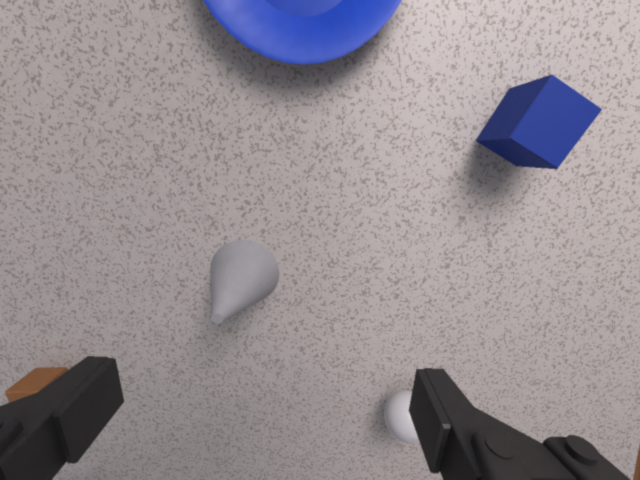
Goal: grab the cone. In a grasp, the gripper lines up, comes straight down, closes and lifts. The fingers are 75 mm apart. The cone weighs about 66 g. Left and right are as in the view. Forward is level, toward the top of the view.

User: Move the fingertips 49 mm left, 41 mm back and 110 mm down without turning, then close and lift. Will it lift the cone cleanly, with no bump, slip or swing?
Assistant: Yes.
